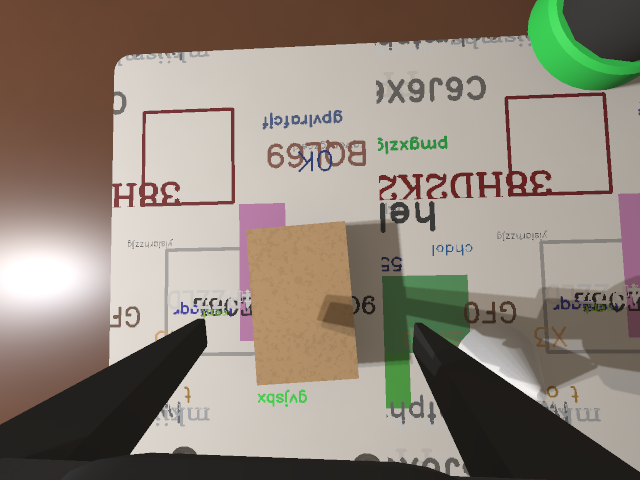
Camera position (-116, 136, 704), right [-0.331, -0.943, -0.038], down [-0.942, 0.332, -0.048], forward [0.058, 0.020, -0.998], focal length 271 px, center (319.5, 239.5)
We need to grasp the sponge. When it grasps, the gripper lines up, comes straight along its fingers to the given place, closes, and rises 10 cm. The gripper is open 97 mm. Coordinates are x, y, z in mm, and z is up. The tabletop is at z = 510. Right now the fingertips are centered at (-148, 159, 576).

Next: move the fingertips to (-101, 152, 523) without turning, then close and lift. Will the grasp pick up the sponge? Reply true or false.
true
